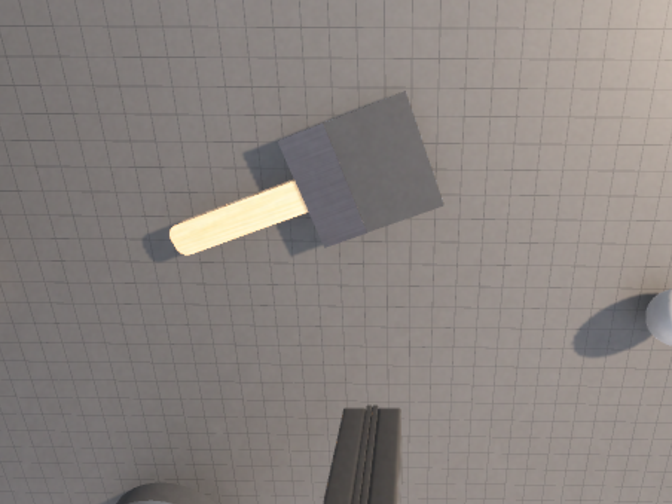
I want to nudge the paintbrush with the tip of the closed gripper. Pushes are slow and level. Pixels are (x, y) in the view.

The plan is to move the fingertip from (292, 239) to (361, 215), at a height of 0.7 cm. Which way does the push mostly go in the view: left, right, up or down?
right

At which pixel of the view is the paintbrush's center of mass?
(323, 187)

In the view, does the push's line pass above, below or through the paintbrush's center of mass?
Below it

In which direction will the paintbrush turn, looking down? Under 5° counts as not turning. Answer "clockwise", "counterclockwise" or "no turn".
counterclockwise
